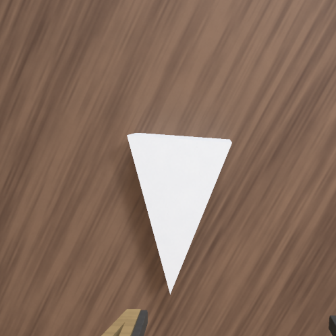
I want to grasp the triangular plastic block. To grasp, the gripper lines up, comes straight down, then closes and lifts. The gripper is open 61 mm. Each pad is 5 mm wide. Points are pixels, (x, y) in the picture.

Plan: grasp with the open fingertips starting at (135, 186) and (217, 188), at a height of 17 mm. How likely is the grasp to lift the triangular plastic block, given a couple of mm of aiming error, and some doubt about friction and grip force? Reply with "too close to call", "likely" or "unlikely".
likely
